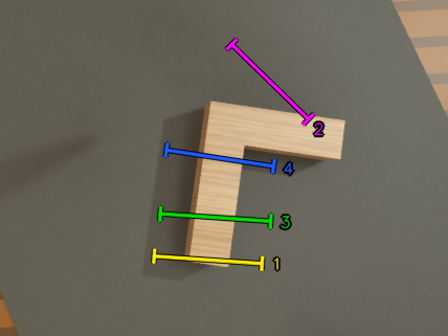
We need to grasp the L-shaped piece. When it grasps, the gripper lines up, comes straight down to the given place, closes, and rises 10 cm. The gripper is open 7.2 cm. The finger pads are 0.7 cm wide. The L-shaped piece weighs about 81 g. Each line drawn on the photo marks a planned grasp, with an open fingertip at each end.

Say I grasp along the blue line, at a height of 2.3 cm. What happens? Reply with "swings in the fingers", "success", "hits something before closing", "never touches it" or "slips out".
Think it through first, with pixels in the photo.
Open fingertips: [166, 149] and [273, 166]
Way in: clear.
The fingers overlap it by 0.9 cm from their tips.
Width at the pads: 2.4 cm
Once gripped, the pads press on it head-on.
Weight: about 81 g
Center of mass: [243, 164], 1.6 cm horizontally from the middle of where it's gripped
The pads can hold that.
Answer: success
